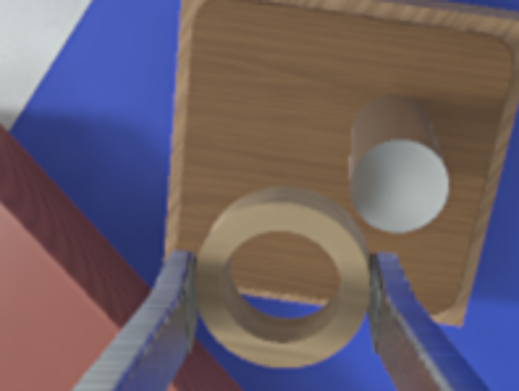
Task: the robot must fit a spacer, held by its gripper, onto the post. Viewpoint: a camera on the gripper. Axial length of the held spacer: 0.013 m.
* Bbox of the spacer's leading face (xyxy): [204, 186, 369, 341]
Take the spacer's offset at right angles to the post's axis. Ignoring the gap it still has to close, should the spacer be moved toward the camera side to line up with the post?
Yes
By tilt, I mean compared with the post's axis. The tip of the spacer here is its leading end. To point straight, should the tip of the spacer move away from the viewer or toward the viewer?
toward
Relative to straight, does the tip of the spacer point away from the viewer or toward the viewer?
away
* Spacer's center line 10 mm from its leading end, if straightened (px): [282, 286]
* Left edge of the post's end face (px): [349, 185]
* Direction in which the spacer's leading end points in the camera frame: [0.08, -0.33, 0.94]
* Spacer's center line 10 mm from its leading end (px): [282, 282]
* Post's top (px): [398, 187]
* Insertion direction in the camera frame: [0.08, -0.42, 0.90]
